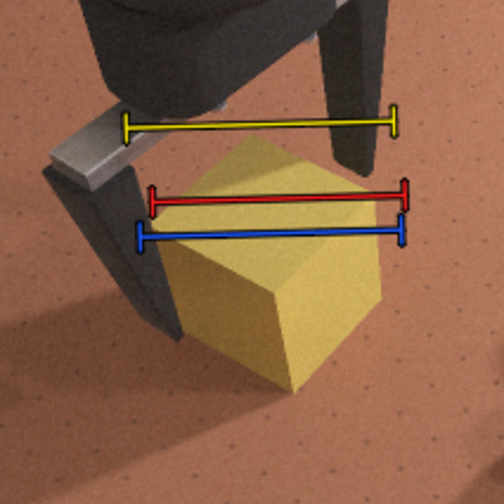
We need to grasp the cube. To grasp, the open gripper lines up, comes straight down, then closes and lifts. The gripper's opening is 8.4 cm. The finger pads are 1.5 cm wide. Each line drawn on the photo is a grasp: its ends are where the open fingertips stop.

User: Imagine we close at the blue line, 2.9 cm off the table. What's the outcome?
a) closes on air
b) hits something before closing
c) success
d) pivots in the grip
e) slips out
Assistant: c
